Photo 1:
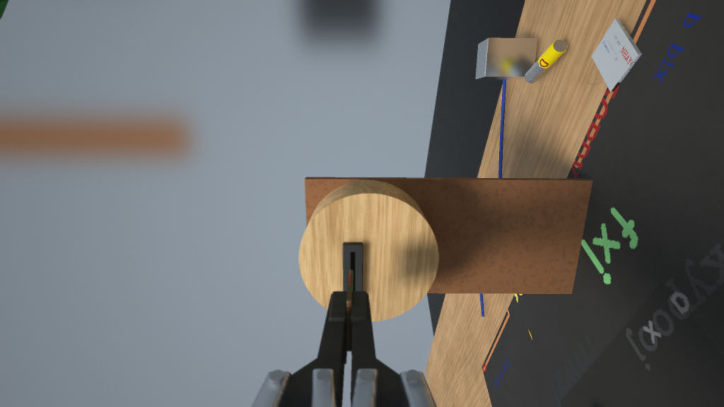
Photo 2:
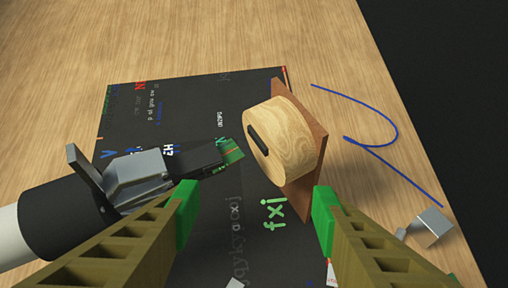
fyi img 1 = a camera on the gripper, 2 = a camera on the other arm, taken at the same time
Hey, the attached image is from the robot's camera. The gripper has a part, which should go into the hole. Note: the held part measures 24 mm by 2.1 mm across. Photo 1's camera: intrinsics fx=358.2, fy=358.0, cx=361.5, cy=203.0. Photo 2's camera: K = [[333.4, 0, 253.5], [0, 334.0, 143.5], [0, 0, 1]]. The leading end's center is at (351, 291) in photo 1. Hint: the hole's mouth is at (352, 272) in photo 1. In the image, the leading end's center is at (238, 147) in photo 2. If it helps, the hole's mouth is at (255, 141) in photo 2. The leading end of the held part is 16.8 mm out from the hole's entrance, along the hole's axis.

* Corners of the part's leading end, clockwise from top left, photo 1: (348, 269), (353, 269), (353, 313), (349, 313)
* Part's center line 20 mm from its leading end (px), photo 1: (350, 311)
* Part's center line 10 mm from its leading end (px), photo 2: (228, 152)
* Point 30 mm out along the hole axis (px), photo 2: (226, 155)
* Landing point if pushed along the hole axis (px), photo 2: (254, 139)
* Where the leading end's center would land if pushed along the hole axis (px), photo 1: (352, 276)
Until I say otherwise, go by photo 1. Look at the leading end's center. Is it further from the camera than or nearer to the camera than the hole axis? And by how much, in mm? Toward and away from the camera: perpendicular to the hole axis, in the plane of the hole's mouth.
2.4 mm further
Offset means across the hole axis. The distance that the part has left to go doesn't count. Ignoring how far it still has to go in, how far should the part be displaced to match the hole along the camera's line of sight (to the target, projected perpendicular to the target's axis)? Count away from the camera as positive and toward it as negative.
-2.4 mm
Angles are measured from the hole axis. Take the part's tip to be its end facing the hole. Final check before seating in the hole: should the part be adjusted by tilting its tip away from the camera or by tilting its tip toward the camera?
It should be adjusted by tilting its tip 3° toward the camera.
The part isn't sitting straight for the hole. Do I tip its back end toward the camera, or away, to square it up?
Away
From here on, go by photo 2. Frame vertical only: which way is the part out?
Toward the top
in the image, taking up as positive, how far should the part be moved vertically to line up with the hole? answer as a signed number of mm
-2.2 mm
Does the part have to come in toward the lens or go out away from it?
in
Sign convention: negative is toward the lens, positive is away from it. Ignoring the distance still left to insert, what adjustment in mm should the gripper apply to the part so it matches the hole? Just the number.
-1.0
